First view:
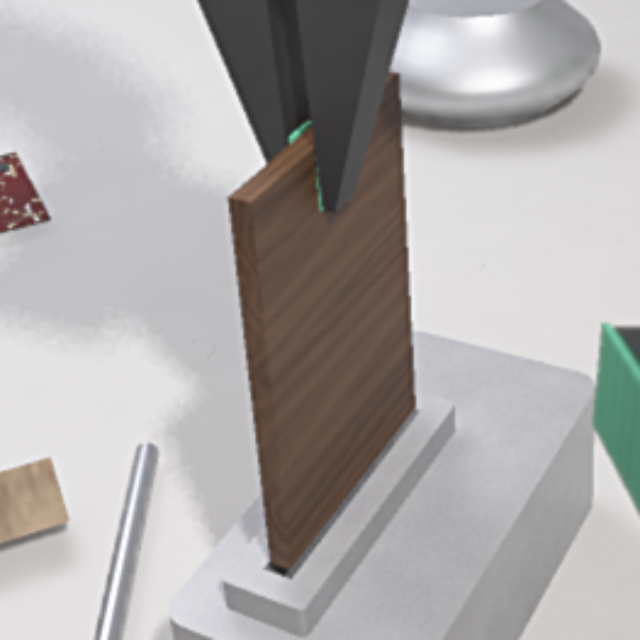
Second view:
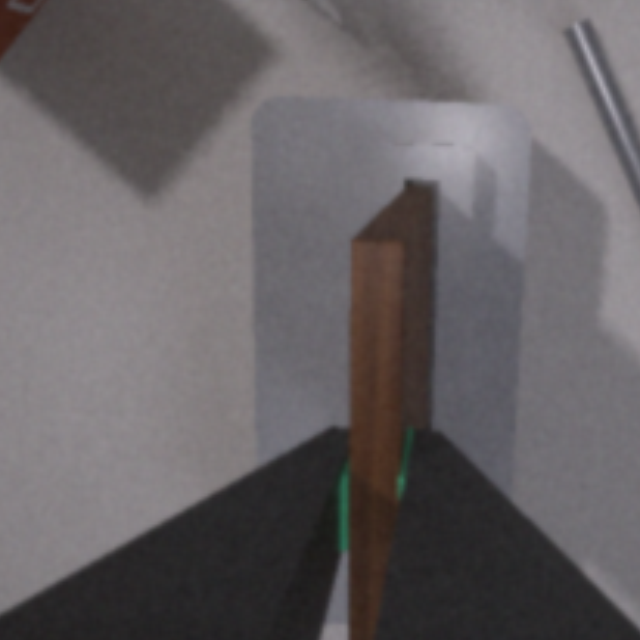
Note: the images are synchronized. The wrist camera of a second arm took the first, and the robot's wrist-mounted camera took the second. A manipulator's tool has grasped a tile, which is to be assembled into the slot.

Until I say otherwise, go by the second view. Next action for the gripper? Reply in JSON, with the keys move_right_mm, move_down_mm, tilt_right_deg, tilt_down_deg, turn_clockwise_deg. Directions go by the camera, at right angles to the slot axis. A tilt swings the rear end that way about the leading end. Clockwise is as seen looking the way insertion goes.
{"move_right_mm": 0.3, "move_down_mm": -0.2, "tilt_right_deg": 0, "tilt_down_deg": 0, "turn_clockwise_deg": 0}
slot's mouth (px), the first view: (346, 484)
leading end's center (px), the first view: (347, 480)
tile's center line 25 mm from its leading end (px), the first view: (341, 392)
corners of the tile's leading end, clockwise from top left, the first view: (397, 402), (416, 407), (290, 570), (269, 562)
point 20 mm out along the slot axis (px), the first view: (341, 415)
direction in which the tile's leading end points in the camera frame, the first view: [0.08, 0.89, 0.45]
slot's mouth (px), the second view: (418, 333)
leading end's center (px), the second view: (416, 335)
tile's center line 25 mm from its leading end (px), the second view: (409, 367)
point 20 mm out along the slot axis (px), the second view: (412, 358)
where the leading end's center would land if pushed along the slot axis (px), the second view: (416, 334)
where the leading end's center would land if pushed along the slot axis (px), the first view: (348, 484)
